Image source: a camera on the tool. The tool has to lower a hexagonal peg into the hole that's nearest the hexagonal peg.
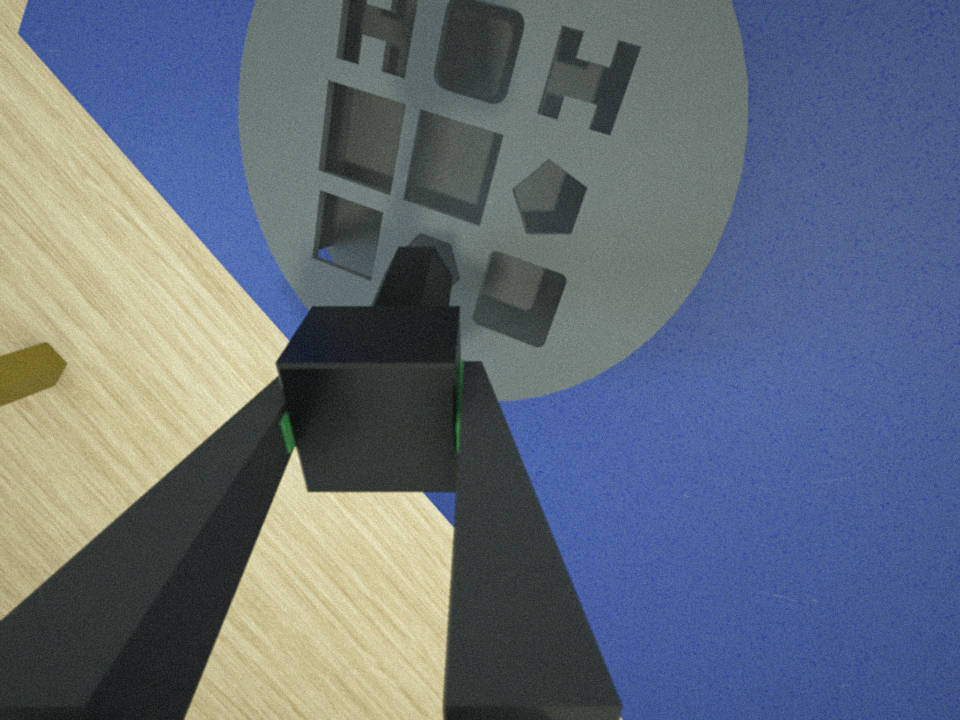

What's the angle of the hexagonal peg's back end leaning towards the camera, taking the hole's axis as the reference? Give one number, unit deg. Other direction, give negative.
+13
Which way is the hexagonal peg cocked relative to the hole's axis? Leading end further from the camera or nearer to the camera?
further
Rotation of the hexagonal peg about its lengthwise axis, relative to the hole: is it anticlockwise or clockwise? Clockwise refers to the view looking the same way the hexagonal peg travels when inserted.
anticlockwise
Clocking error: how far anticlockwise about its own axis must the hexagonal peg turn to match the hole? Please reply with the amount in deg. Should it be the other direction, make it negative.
-14
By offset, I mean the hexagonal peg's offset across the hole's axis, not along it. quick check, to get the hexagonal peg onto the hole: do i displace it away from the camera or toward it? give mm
away from the camera, 1.4 mm
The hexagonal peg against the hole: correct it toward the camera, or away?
away
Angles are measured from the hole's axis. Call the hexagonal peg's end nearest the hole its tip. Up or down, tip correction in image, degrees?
Down 16°
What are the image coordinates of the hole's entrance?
(428, 267)
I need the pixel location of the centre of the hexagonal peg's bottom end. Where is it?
(418, 275)
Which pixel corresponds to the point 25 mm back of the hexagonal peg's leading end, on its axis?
(412, 297)
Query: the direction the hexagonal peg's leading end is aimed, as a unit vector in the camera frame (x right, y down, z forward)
[0.00, -0.52, 0.85]
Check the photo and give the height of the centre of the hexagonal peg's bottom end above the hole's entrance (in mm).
16.0
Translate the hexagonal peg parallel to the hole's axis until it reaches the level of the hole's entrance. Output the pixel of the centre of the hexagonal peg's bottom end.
(432, 268)
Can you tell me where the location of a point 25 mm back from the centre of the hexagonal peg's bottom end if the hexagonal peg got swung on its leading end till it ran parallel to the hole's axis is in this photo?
(393, 288)
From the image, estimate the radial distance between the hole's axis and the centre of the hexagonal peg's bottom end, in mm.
1.9
